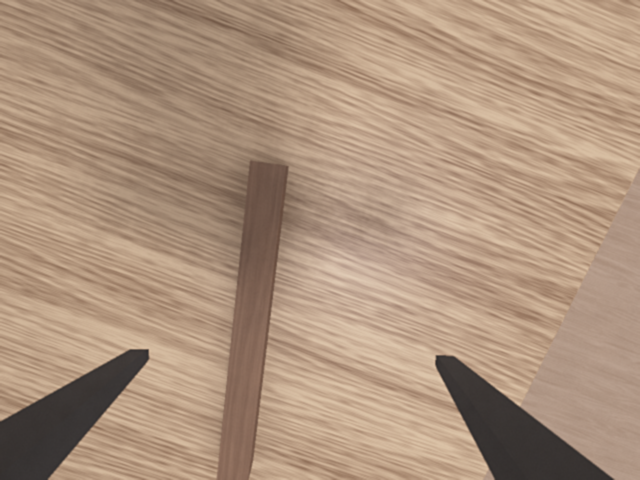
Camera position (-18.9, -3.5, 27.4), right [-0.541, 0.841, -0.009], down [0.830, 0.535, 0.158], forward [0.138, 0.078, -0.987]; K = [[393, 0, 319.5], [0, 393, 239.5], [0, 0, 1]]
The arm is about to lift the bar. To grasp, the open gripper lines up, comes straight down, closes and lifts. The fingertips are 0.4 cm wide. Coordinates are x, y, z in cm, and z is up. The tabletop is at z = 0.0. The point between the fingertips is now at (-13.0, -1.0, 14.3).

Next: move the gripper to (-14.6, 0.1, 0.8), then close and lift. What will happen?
A finger hits the bar on the way in.

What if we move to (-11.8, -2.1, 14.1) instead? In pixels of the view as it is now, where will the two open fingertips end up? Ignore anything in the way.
(109, 362) and (390, 368)

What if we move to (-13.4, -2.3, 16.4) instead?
(86, 351) and (427, 358)

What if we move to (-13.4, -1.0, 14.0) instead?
(156, 342) and (439, 348)

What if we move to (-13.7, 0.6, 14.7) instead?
(193, 365) and (487, 372)
